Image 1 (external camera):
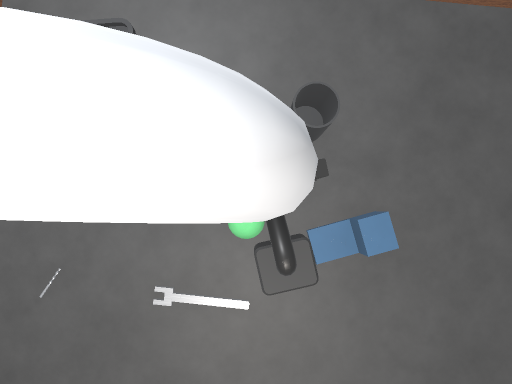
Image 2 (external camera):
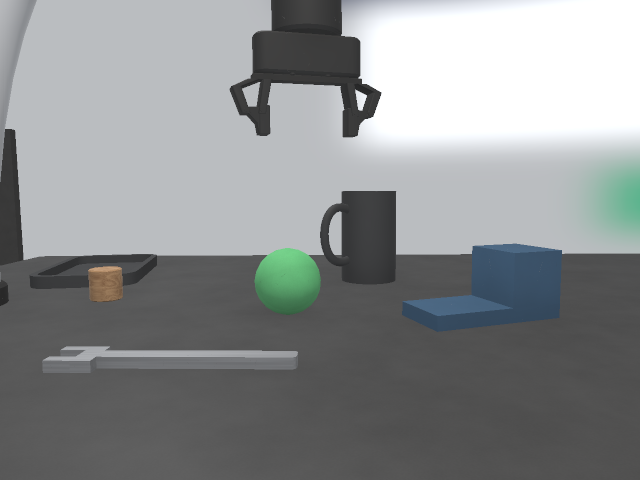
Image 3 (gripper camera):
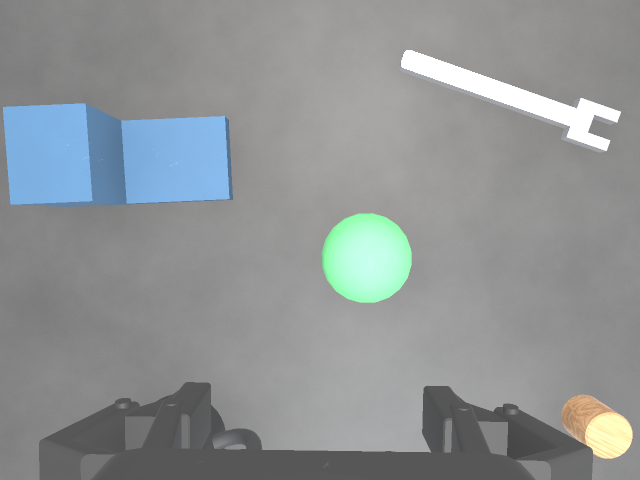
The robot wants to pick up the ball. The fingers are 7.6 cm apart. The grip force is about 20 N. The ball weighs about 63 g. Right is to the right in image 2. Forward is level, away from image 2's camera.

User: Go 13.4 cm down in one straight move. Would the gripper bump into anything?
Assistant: No.
